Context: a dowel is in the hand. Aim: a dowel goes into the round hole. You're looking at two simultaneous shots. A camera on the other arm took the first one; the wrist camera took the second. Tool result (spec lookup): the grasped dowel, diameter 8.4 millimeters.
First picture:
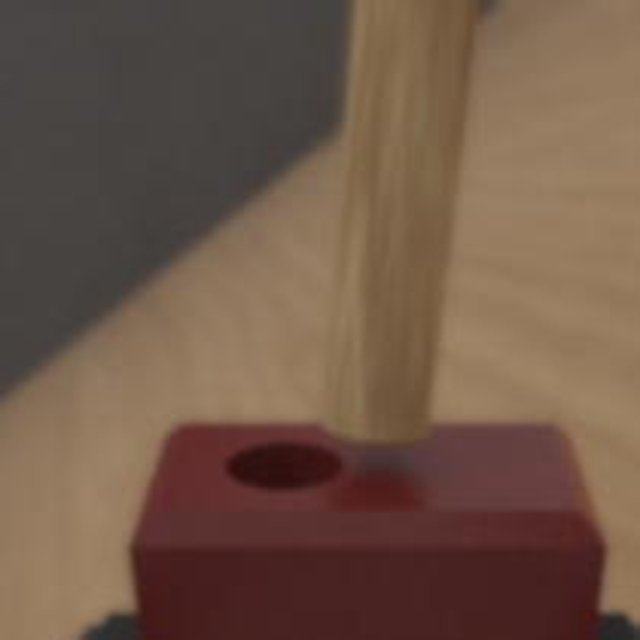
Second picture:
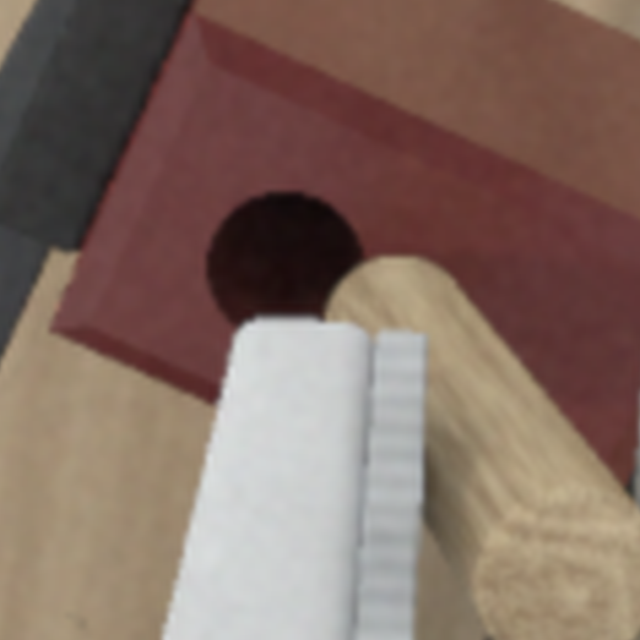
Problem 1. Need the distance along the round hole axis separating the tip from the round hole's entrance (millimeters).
2.4 mm

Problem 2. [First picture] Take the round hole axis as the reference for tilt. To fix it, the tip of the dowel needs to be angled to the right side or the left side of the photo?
It needs to be angled to the right side.

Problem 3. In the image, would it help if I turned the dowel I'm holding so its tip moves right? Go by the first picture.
Yes

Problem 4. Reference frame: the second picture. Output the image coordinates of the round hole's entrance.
[285, 268]

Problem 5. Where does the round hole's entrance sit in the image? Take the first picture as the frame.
[284, 465]

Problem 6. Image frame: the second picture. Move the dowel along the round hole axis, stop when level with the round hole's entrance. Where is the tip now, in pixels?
[396, 314]

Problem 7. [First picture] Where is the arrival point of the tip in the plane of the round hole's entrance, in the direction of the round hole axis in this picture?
[373, 464]

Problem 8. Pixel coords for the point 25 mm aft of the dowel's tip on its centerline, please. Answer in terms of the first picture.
[409, 76]

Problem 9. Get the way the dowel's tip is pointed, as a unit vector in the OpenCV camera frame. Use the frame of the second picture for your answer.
[-0.15, -0.17, 0.97]

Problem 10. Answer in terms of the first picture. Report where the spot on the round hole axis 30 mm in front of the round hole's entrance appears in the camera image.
[267, 34]

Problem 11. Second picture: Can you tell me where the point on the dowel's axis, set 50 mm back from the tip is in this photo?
[537, 531]

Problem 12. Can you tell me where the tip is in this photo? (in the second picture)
[395, 326]

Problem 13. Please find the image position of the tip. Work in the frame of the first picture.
[374, 435]

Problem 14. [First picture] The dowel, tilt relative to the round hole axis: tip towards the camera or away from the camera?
Towards

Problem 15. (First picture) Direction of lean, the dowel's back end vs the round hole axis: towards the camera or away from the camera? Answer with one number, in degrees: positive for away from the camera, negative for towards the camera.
9

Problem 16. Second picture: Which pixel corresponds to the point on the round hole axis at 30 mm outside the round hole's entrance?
[256, 426]
